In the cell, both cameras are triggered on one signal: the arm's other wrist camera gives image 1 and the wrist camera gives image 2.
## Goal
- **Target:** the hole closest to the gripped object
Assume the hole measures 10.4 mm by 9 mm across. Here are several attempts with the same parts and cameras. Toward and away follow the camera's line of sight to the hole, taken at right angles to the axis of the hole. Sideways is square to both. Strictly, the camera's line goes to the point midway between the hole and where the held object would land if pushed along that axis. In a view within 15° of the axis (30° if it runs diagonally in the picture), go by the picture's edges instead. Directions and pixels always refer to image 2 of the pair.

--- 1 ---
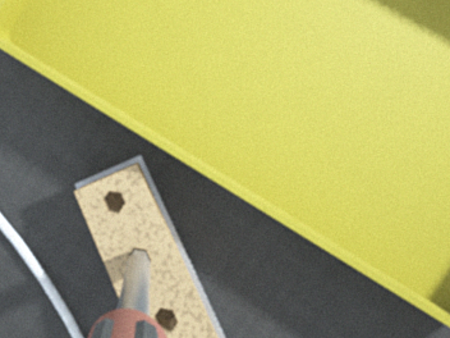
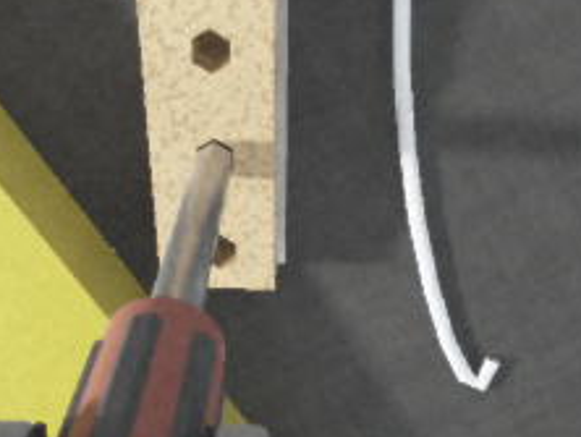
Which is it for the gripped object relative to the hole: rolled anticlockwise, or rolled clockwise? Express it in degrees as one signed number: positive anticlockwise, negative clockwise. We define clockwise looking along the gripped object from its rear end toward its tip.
0

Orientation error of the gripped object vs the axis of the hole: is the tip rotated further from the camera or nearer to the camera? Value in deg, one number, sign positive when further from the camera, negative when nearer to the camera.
0

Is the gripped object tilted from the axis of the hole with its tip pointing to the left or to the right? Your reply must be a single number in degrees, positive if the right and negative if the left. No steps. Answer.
0

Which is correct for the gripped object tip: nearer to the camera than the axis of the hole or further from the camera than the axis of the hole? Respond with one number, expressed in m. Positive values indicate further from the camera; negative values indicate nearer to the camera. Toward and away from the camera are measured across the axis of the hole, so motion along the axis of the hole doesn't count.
0.0000

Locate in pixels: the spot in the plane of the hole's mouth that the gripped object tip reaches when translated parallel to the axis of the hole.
(215, 158)

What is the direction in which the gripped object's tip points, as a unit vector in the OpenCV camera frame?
[-0.03, -0.58, 0.82]

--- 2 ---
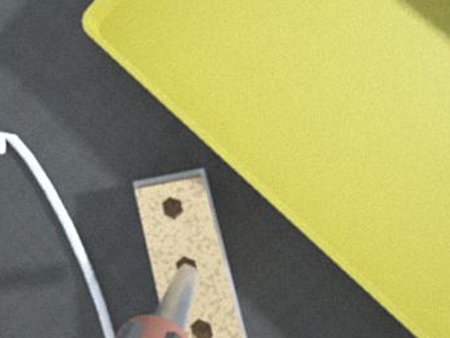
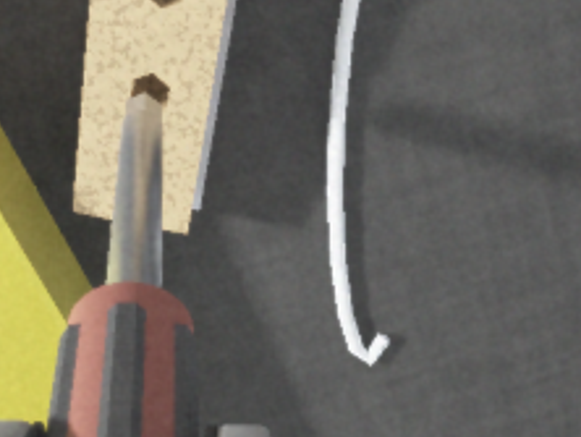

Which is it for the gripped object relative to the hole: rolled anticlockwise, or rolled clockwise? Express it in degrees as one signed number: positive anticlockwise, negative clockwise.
1

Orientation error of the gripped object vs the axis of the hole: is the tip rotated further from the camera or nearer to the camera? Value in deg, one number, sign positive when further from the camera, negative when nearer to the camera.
-2

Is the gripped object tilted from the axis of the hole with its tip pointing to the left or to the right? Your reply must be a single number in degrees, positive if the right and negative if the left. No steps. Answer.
-6

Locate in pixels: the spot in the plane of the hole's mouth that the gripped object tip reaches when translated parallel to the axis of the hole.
(149, 93)

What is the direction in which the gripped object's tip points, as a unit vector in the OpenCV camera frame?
[-0.15, -0.66, 0.74]

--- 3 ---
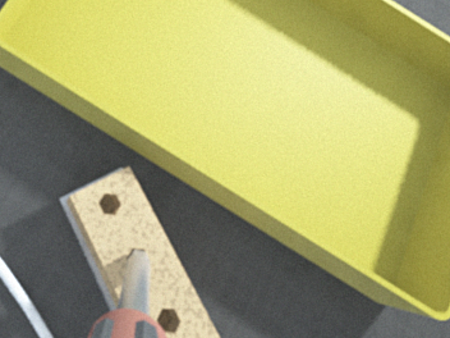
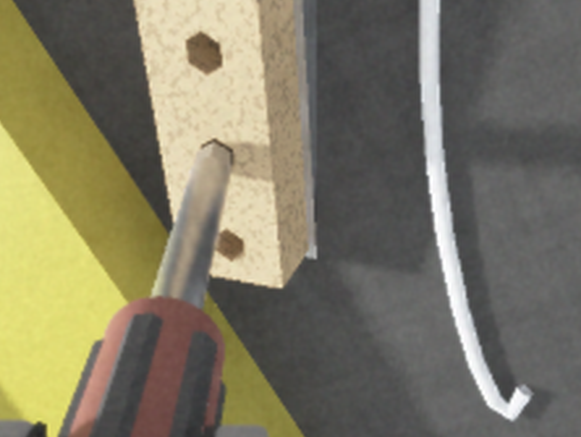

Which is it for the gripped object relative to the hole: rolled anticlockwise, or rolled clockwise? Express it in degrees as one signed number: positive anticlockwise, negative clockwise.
-3

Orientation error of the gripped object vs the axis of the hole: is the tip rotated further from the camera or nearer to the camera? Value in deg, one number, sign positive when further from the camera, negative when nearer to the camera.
19

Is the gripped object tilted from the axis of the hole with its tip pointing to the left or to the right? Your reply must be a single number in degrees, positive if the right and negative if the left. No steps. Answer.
-11

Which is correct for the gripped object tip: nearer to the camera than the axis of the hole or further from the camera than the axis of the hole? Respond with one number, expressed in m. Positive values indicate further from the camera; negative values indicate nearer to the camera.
0.0000

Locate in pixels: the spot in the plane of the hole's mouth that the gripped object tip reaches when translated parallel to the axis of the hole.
(217, 157)

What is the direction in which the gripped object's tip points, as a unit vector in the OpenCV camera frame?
[-0.03, -0.58, 0.82]

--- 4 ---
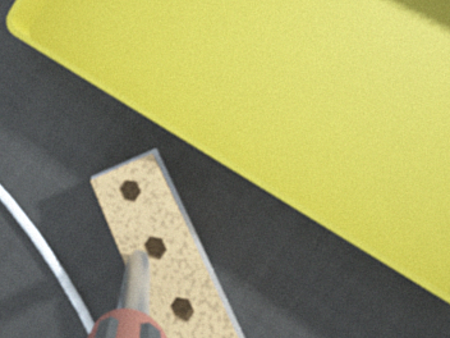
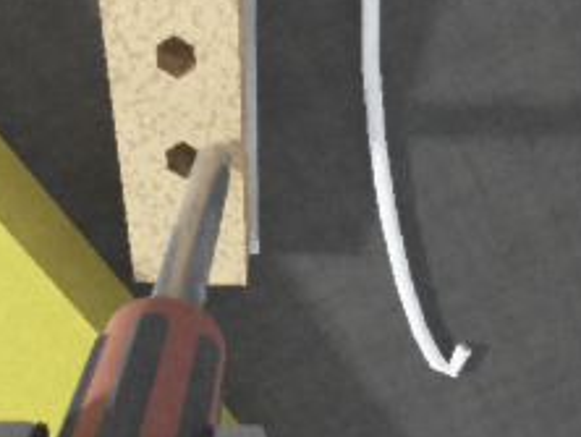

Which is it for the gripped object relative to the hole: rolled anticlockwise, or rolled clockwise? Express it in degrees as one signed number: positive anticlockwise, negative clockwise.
-6

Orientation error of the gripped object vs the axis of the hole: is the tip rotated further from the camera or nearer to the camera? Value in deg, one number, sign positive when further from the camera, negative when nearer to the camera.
4

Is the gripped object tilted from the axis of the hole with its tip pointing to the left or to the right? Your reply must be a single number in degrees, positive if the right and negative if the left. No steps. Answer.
1

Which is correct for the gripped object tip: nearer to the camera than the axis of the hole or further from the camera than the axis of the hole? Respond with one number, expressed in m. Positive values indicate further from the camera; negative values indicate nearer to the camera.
-0.0038

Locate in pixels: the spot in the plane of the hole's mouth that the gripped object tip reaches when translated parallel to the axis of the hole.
(215, 155)

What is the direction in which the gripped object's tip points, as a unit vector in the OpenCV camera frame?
[-0.03, -0.58, 0.82]

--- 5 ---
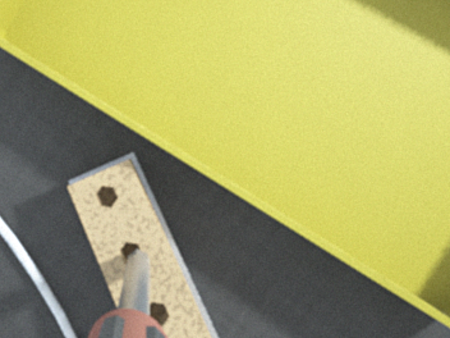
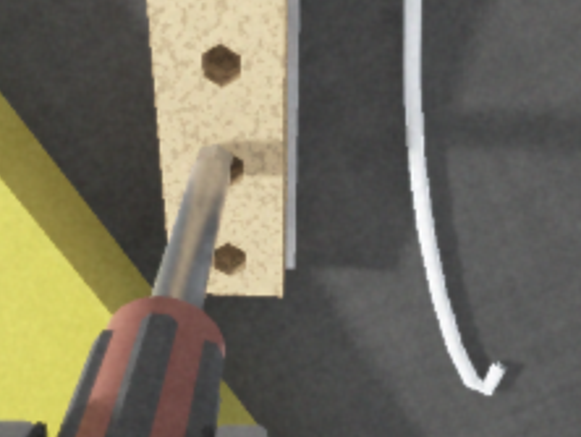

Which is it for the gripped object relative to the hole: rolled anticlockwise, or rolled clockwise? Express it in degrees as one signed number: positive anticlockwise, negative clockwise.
-14

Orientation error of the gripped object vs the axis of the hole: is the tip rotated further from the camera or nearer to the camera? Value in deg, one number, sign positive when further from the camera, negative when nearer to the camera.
2

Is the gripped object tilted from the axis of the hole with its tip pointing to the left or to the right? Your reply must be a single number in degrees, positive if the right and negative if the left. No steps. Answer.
-1

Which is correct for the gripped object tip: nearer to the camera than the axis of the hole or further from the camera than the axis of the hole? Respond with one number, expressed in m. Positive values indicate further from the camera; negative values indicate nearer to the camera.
-0.0024

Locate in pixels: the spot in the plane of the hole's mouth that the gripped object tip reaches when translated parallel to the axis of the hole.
(215, 157)

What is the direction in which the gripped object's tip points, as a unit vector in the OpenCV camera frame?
[-0.03, -0.58, 0.82]
